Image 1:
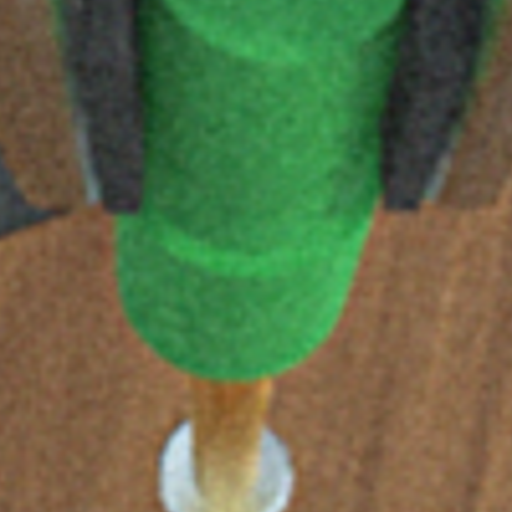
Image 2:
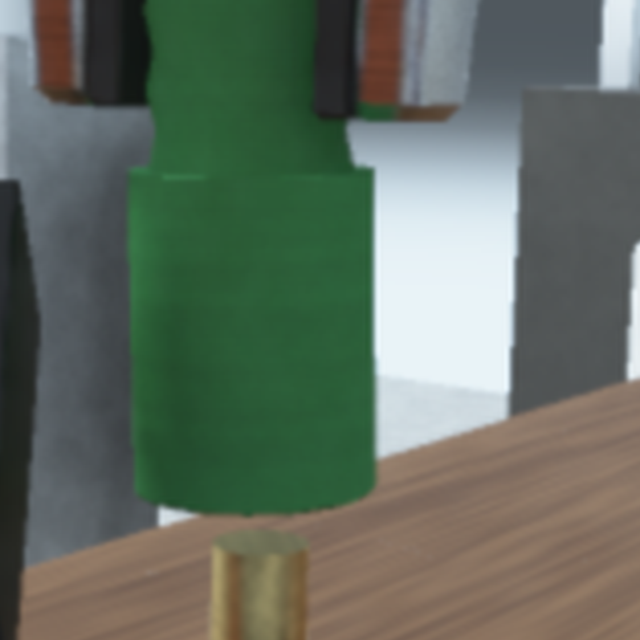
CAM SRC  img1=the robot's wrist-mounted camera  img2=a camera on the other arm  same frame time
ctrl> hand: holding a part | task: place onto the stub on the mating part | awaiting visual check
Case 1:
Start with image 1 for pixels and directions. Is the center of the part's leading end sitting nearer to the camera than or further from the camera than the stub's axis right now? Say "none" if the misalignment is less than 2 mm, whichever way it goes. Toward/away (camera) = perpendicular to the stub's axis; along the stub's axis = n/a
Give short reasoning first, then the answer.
Image 1: leading end at [231, 272], stub at [231, 307]
Image 2: leading end at [255, 488], stub at [260, 542]
Let g be the gap along the axis, d the offset away from image 1's camera, and s the offset to the right in image 1
s ≈ -0.1 mm
In image 1 it looks 2.6 mm out along the axis: 0.32 g + 0.95 d = 2.6
In image 2 it looks 3.9 mm out along the axis: 0.96 g - 0.24 d + 0.11 s = 3.9
Solving: g = 4.4 mm, d = 1.3 mm
Final answer: none
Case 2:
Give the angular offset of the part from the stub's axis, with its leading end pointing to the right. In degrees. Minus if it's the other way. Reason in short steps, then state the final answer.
Leading end at [231, 272]
30 mm back along its center line: [258, 100]
If it were straight, that would be at [238, 101]
The difference has a component of 19.1 px to the right
At about 16.64 px/mm, that's 19.1 / 16.64 = 1.1 mm
Its upper end leans asin(1.1 / 30) = 2° that way, so its leading end points to the left
Final answer: -2
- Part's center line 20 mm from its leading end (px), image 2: [252, 214]
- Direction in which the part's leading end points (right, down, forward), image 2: [0.00, 0.99, 0.15]
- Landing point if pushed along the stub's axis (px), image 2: [254, 546]
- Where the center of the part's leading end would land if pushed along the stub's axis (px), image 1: [231, 291]
